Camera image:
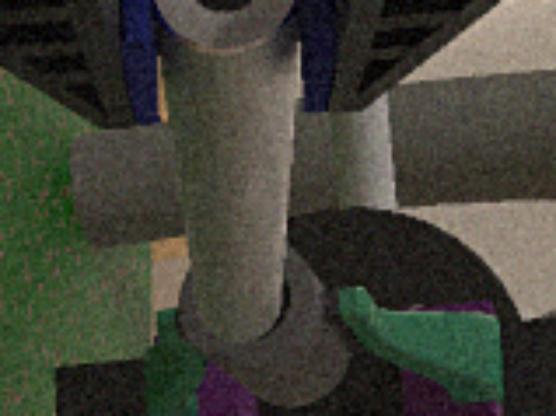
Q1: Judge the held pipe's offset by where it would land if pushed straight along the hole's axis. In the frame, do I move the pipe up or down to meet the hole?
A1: up
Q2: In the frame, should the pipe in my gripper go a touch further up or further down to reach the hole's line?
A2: up
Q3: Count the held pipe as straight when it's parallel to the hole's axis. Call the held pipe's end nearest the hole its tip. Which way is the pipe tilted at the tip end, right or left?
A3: Left
